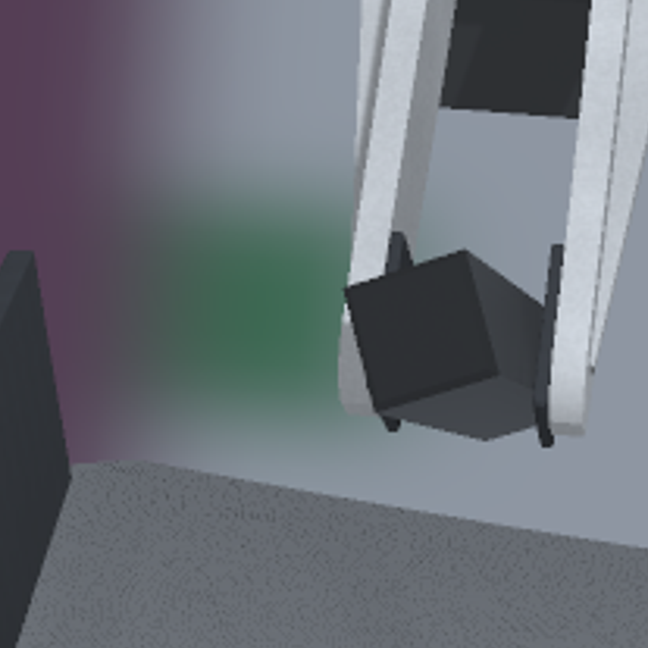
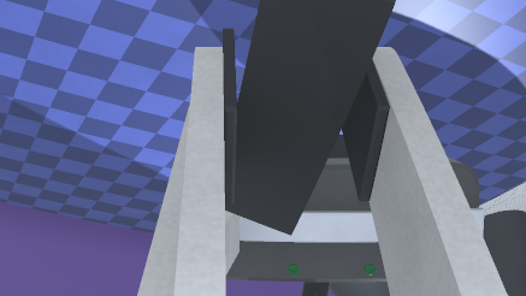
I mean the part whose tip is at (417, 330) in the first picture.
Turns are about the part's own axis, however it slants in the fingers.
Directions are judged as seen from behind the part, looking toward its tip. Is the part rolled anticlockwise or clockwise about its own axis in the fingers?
Clockwise
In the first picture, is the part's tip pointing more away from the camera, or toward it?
Toward
